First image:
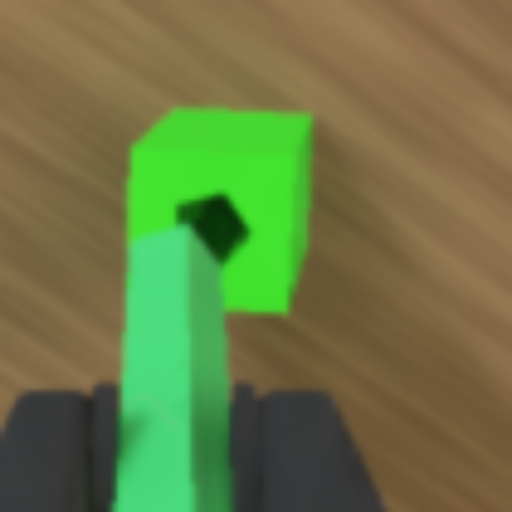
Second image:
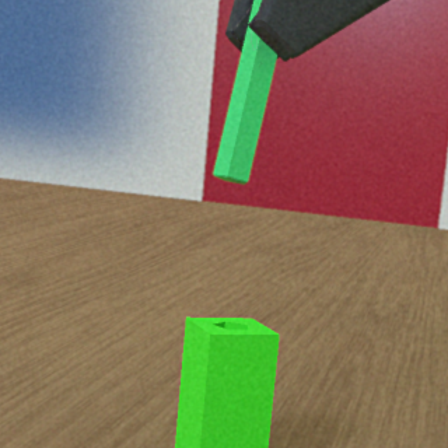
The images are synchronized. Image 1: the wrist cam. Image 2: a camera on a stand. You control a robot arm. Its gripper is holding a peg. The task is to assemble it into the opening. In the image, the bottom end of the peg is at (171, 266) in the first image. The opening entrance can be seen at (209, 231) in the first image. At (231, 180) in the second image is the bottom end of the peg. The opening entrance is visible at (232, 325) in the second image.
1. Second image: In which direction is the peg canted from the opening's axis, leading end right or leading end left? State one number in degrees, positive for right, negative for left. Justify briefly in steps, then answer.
Leading end at (231, 180)
20 mm back along its center line: (255, 79)
If it were straight, that would be at (241, 74)
The difference has a component of 14.4 px right
At about 5.24 px/mm, that's 14.4 / 5.24 = 2.7 mm
Its tail end leans asin(2.7 / 20) = 8° that way, so its leading end points left
Answer: -8

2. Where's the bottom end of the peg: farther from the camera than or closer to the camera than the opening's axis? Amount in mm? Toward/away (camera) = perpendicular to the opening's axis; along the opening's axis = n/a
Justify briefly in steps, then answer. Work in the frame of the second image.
The second image: leading end at (231, 180), opening at (232, 325)
The first image: leading end at (171, 266), opening at (209, 231)
Let g be the gap along the axis, d the offset away from the second image's camera, and s the offset to the right in the second image
s ≈ -2.7 mm
In the second image it looks 27.9 mm out along the axis: 0.98 g + 0.21 d = 27.9
In the first image it looks -1.1 mm across the axis (right is positive): 0.99 d + 0.11 s = -1.1
Solving: g = 28.6 mm, d = -0.8 mm
Answer: Closer, 0.8 mm

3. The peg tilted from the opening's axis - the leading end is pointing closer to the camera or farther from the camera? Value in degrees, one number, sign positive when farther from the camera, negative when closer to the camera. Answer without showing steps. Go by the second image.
-11
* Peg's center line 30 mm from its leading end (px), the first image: (170, 473)
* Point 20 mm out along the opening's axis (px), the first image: (182, 278)
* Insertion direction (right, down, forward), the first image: [0.13, -0.30, 0.95]
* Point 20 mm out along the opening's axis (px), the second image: (241, 225)
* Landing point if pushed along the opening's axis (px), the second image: (218, 325)
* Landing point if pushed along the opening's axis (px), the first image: (213, 200)

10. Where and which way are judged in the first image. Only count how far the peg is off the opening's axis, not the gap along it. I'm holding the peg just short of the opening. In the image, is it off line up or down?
up
